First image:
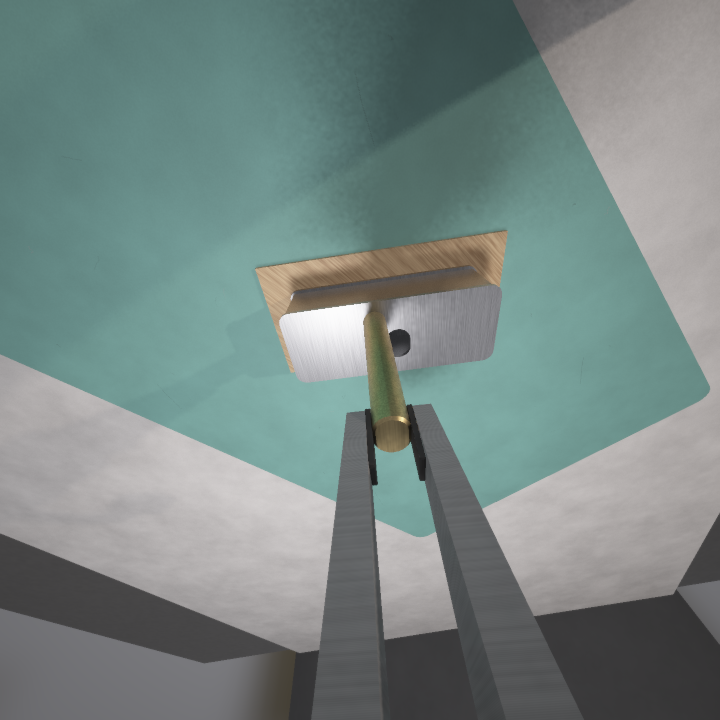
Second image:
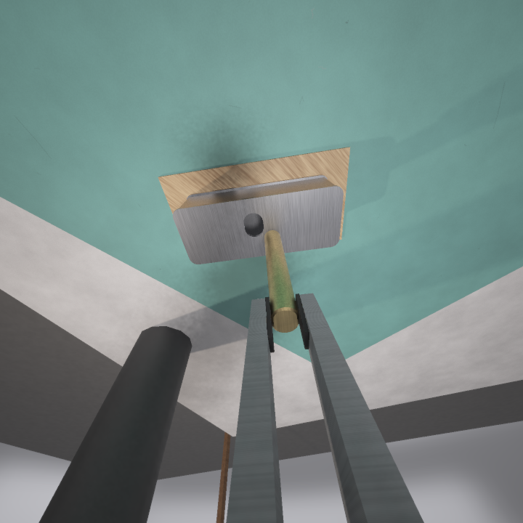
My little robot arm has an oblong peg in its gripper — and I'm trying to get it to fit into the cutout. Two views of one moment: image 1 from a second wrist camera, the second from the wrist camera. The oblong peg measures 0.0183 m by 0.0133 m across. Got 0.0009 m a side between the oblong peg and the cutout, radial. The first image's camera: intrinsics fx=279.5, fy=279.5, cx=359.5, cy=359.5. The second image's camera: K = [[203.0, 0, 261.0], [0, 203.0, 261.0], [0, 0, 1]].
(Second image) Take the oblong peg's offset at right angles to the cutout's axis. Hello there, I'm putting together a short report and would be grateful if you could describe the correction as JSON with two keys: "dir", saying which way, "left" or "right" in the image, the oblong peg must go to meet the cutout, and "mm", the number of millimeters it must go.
{"dir": "left", "mm": 14}
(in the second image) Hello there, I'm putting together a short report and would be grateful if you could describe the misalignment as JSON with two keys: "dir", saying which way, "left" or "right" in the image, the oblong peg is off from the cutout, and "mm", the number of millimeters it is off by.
{"dir": "right", "mm": 14}
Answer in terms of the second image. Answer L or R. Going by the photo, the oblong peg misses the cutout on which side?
R
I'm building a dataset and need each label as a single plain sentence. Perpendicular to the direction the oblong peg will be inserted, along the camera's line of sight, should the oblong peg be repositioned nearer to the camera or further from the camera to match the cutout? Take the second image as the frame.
It should be repositioned nearer to the camera.
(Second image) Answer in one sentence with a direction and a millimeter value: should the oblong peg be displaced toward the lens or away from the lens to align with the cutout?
It should be displaced 14 mm toward the lens.
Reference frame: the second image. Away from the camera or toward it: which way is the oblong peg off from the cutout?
away
